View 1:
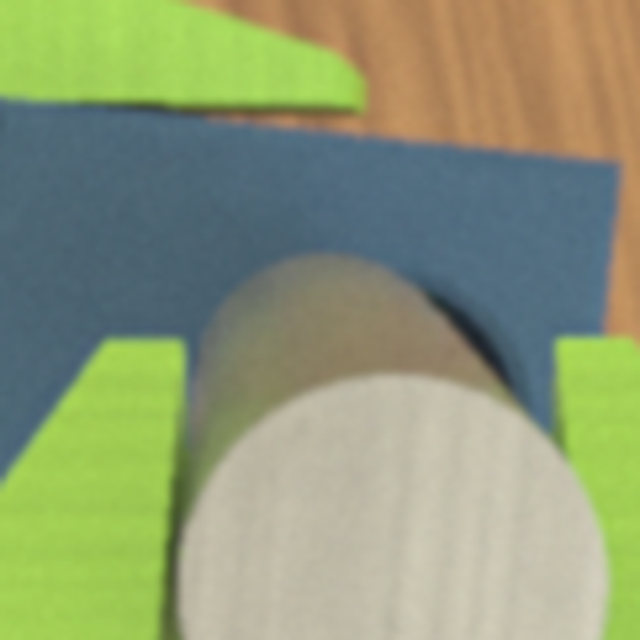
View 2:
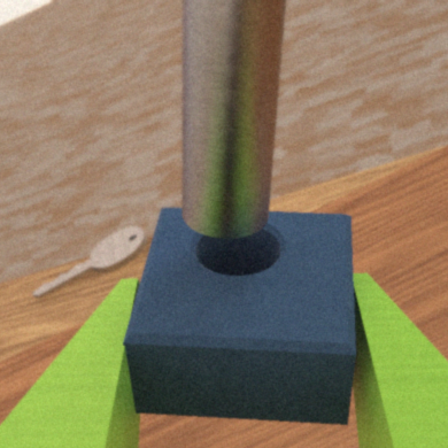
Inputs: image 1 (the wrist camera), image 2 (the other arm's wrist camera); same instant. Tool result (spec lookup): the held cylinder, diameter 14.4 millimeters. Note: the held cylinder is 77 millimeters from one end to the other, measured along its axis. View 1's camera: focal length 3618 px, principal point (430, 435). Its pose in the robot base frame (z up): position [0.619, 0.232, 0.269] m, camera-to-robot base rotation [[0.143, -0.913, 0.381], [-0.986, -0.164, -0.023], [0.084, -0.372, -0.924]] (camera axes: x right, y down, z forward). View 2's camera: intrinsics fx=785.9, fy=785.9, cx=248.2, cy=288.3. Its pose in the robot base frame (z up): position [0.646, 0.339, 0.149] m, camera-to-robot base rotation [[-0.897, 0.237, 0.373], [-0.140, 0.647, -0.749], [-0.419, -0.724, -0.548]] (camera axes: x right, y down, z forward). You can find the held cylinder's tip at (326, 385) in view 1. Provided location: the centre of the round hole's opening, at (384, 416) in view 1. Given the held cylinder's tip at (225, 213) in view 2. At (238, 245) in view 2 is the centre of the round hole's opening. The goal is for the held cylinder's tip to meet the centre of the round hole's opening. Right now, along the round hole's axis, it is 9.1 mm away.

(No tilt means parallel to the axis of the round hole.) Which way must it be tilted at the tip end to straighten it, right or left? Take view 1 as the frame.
right
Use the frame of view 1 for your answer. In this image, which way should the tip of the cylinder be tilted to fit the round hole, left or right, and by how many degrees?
Right, 2 degrees
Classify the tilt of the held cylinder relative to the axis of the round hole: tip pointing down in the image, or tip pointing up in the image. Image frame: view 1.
up
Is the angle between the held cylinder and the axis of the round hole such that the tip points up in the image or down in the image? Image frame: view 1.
up
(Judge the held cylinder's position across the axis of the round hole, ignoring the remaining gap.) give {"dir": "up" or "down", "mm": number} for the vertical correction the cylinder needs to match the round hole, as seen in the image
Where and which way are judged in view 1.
{"dir": "down", "mm": 2.0}
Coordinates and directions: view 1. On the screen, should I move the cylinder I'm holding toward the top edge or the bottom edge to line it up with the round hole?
bottom
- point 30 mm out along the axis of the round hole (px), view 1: (387, 438)
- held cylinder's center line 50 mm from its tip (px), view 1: (362, 495)
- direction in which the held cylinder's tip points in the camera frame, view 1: [-0.06, -0.10, 0.99]
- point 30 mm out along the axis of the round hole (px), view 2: (234, 89)
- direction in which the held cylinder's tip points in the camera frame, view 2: [-0.05, 0.78, 0.62]
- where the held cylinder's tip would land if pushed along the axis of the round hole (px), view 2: (226, 256)
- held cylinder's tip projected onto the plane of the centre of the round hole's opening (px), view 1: (328, 381)
